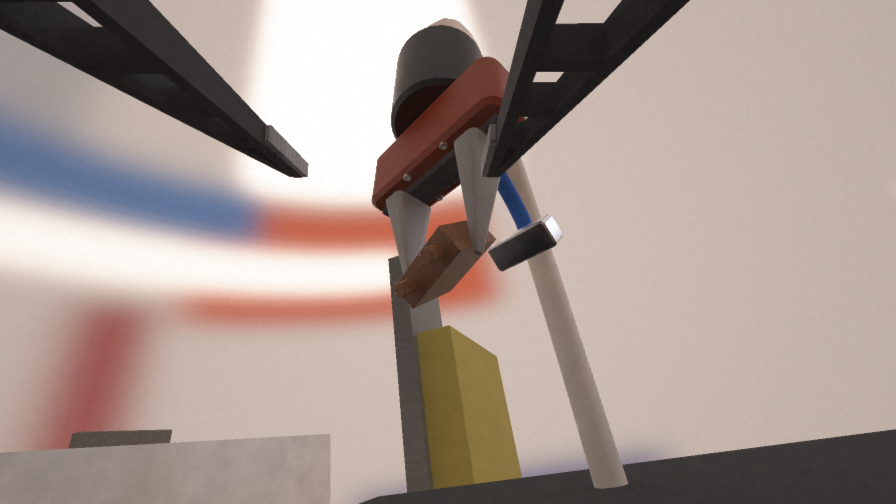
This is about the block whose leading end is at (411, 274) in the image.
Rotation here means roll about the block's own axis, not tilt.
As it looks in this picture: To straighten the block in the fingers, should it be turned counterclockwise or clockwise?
clockwise
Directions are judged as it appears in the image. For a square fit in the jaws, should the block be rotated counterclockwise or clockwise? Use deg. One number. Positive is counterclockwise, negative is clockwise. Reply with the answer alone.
-17.7
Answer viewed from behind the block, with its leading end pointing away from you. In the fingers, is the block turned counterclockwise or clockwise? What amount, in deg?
clockwise, 17.7°
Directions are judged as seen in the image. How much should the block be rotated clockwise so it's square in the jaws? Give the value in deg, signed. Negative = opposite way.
+17.7
